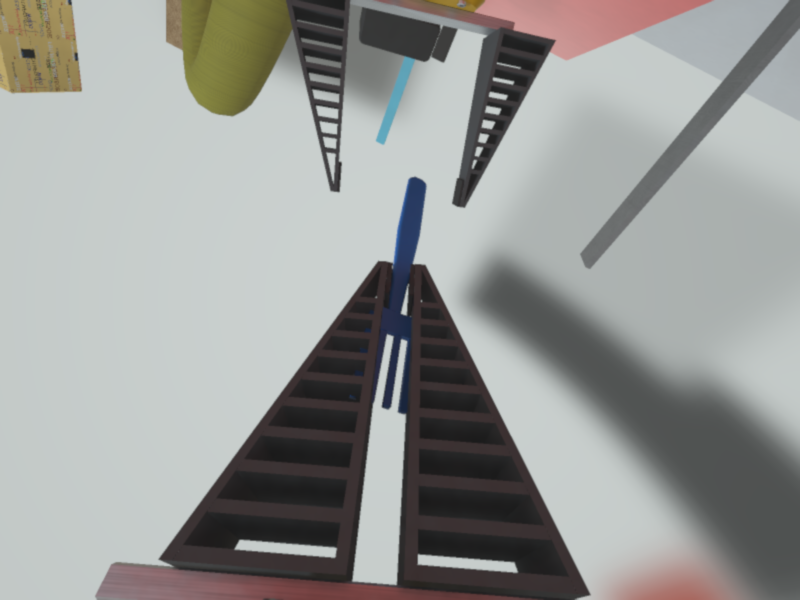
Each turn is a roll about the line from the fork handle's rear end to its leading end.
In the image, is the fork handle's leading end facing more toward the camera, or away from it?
away
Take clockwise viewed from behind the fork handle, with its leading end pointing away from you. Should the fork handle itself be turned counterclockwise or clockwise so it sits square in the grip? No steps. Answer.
counterclockwise
